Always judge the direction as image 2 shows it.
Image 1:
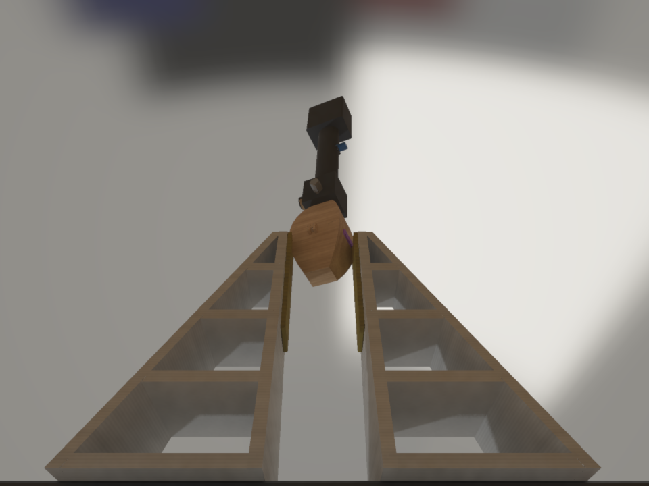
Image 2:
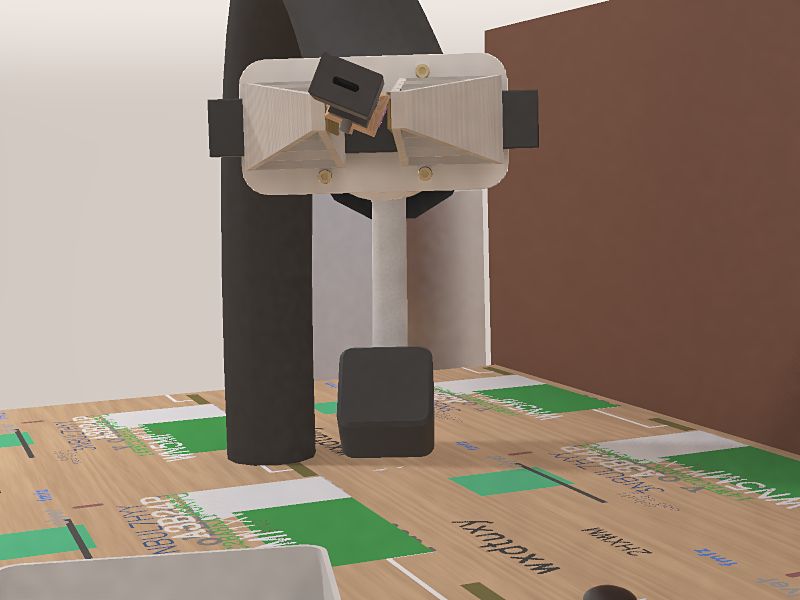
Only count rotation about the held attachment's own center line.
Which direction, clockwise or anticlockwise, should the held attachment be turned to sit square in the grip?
Anticlockwise
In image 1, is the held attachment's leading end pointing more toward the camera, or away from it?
Away
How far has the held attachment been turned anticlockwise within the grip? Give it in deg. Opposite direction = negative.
-23
